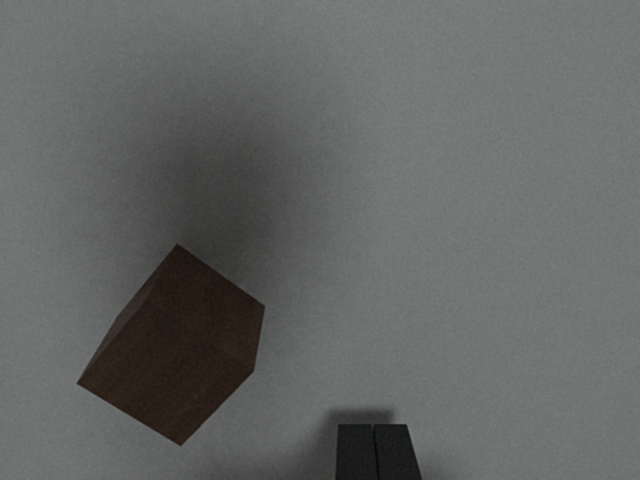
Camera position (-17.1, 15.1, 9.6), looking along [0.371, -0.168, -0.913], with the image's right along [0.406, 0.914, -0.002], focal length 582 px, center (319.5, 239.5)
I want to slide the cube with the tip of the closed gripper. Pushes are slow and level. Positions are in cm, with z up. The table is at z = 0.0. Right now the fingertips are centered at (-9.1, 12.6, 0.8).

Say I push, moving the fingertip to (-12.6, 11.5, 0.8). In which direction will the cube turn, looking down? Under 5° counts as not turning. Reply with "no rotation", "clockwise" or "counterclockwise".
counterclockwise
